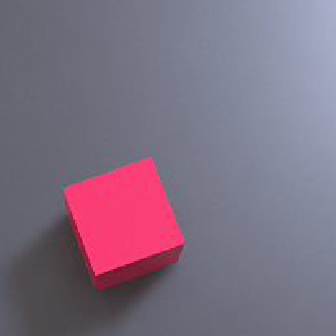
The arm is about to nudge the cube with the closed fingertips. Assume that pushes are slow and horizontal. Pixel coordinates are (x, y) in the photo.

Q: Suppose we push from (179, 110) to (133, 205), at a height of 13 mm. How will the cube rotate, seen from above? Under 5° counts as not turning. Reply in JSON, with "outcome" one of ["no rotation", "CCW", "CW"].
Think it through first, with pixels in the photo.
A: In the photo, it goes mostly down.
The center of mass is at (122, 226).
The push's line passes through the center of mass.
Pushing down, through the center of mass, slides it with almost no turn.
Answer: {"outcome": "no rotation"}
